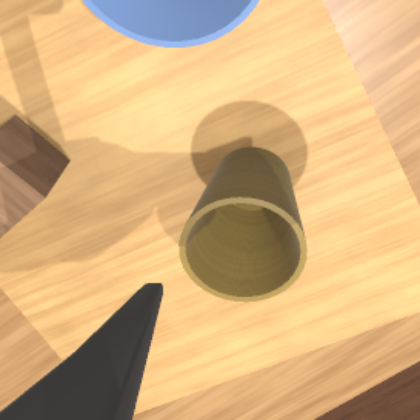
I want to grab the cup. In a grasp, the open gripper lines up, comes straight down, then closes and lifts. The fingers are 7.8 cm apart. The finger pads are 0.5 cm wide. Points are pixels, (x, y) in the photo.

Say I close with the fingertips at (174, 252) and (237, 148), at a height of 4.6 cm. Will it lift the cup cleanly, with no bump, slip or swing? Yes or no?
No
